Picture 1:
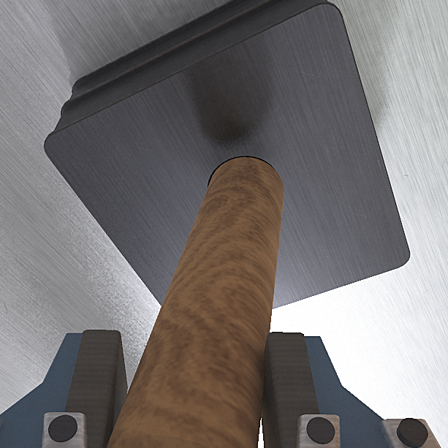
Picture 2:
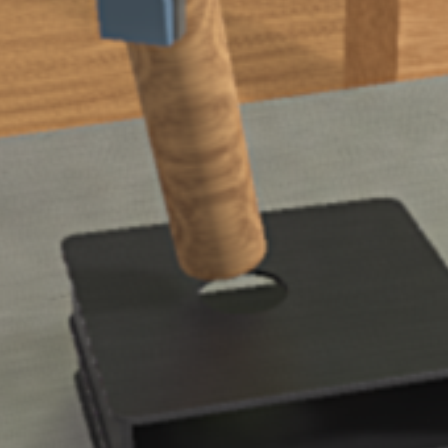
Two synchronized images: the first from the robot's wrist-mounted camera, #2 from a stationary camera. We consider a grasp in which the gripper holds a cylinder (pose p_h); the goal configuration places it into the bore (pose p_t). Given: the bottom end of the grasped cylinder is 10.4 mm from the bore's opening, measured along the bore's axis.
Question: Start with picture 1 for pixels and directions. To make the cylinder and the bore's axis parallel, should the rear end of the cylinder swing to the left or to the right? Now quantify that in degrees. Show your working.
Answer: Tip at [246, 190]
50 mm back along its center line: [226, 274]
If it were straight, that would be at [259, 291]
The difference has a component of 30.9 px to the left
At about 3.82 px/mm, that's 30.9 / 3.82 = 8.1 mm
Its rear end leans asin(8.1 / 50) = 9° that way, so its tip points to the right
Answer: right, 9 degrees
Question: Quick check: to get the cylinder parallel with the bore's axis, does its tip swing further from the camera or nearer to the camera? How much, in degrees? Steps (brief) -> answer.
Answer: Tip at [246, 190]
50 mm back along its center line: [226, 274]
If it were straight, that would be at [259, 291]
The difference has a component of 17.6 px nearer to the camera
At about 2.8 px/mm, that's 17.6 / 2.8 = 6.3 mm
Its rear end leans asin(6.3 / 50) = 7° that way, so its tip points further from the camera
Answer: nearer, 7 degrees
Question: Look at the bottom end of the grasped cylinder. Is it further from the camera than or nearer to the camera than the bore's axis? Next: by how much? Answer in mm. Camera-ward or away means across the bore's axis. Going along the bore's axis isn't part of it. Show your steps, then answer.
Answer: Picture 1: tip at [246, 190], bore at [243, 188]
Picture 2: tip at [222, 257], bore at [243, 291]
Let g be the gap along the axis, d the offset away from picture 1's camera, and s the offset to the right in picture 1
s ≈ 1.0 mm
In picture 1 it looks 0.7 mm out along the axis: 0.53 g + 0.85 d = 0.7
In picture 2 it looks 9.8 mm out along the axis: 0.87 g - 0.04 d + 0.5 s = 9.8
Solving: g = 10.4 mm, d = -5.7 mm
Answer: nearer, 5.7 mm
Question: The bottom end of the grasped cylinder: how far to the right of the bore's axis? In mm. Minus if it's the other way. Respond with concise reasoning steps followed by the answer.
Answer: Tip at [246, 190], bore at [243, 188]
Gap along the axis ≈ 10.4 mm
Pushed straight in, it lands at [244, 174]
Its miss has a component of 2.9 px to the right
Scale that way ≈ 2.79 px/mm
Offset = 2.9 / 2.79 = 1.0 mm
Answer: 1.0
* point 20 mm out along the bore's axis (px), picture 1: [247, 220]
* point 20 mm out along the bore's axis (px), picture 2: [241, 230]
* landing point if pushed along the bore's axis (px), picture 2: [224, 289]
